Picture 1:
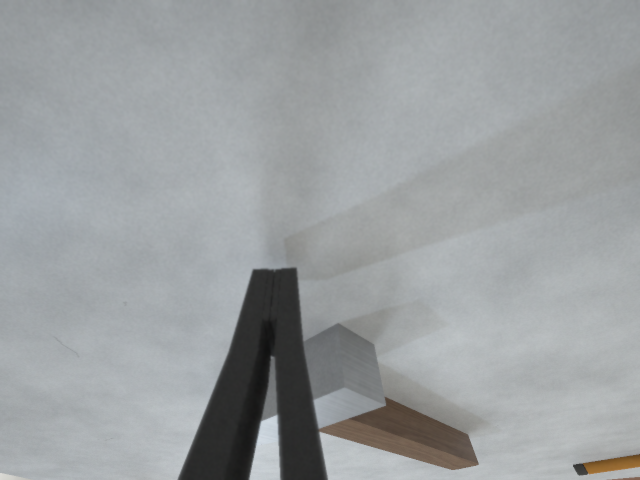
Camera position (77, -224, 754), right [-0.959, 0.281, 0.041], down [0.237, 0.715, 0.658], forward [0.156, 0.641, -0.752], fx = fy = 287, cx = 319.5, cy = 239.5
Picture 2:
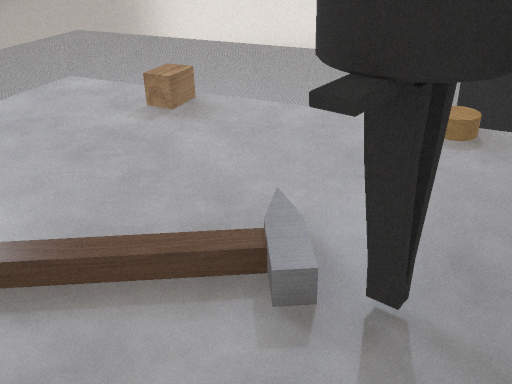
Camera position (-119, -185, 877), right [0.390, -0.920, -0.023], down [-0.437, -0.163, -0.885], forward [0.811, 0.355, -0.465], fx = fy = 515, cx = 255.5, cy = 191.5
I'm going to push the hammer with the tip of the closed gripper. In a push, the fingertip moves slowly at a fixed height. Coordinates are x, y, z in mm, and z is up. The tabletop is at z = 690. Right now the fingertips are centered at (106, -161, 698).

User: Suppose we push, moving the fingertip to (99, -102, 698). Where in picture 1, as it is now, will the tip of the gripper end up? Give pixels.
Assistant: (345, 368)

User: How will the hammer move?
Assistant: It slides, and turns clockwise by about 30° (seen from above).
